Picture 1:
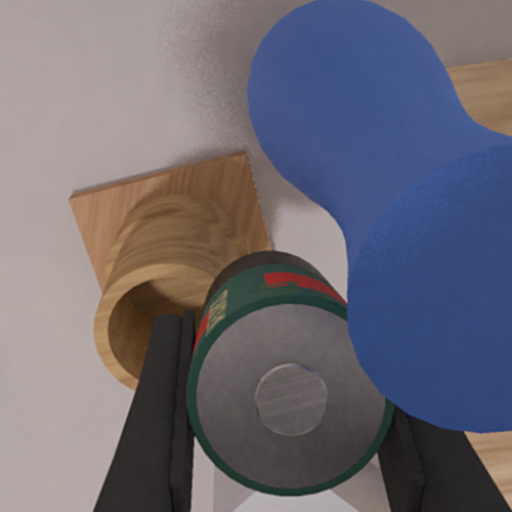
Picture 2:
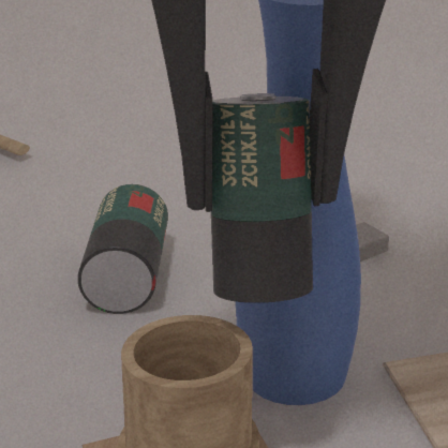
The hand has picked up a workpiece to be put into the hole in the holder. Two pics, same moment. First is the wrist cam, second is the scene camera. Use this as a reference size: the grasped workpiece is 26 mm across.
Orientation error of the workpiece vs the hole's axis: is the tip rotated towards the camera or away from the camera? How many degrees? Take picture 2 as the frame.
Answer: 16° towards
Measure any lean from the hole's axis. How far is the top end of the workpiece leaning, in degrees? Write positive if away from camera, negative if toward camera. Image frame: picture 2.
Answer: +16°
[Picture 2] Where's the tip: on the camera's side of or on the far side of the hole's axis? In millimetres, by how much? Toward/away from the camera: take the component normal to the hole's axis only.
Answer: 11 mm to the far side
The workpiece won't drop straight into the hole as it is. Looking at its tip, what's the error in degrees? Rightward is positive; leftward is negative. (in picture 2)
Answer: +2°
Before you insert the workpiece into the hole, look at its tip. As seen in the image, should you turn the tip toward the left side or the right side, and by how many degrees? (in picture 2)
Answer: The left side, 2 degrees
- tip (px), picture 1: [269, 316]
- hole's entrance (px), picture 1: [170, 334]
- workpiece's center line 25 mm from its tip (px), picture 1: [278, 348]
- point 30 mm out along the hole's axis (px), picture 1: [157, 420]
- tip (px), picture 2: [263, 290]
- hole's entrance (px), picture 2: [187, 349]
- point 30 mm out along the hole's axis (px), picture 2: [185, 244]
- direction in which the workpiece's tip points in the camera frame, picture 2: [0.02, 0.99, 0.13]
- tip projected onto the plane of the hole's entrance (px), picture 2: [263, 324]
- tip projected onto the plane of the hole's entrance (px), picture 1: [267, 293]
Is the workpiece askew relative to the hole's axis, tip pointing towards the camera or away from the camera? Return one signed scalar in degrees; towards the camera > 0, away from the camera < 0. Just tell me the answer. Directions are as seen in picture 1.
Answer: -16
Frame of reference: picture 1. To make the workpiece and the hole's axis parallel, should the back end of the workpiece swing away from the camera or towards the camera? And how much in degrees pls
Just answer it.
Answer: 16° away
